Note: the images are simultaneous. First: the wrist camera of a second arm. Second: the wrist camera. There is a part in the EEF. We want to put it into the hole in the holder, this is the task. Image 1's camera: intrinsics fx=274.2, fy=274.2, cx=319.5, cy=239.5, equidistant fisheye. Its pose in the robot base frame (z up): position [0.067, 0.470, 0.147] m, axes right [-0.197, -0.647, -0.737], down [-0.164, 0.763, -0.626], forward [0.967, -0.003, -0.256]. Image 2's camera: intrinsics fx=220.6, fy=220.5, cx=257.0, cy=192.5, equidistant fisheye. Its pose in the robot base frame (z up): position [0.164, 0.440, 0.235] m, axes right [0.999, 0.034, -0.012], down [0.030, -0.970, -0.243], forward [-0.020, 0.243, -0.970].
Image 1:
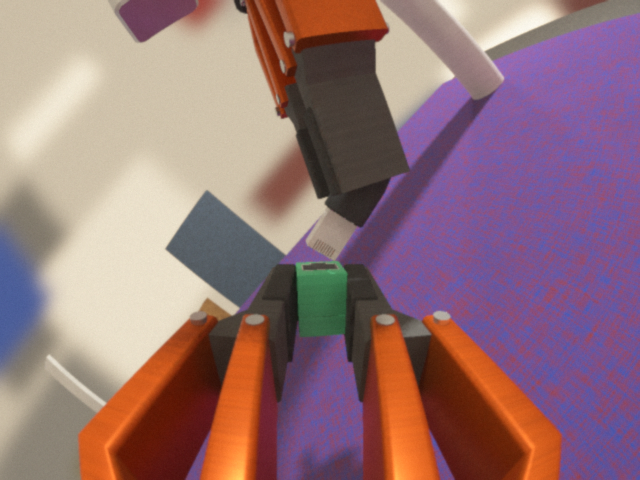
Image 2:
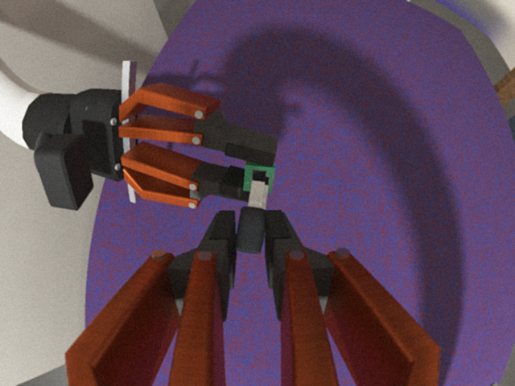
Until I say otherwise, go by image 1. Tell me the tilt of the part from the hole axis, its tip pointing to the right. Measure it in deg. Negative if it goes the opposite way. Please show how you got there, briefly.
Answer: Tip at [319, 250]
20 mm back along its center line: [349, 204]
If it were straight, that would be at [318, 195]
The difference has a component of 30.8 px to the right
At about 2.83 px/mm, that's 30.8 / 2.83 = 10.9 mm
Its back end leans asin(10.9 / 20) = 33° that way, so its tip points to the left
Answer: -33
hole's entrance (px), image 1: [319, 267]
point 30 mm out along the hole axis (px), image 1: [318, 184]
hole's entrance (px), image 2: [258, 180]
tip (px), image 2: [258, 185]
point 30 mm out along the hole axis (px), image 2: [256, 213]
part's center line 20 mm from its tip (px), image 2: [252, 220]
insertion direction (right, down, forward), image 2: [0.03, -0.56, 0.83]
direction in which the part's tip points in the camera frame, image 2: [0.14, -0.91, 0.39]
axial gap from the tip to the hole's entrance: 6.0 mm
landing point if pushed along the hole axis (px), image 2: [258, 180]
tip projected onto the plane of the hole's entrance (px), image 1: [319, 266]
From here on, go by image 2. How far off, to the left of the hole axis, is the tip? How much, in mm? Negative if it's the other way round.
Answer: -0.1
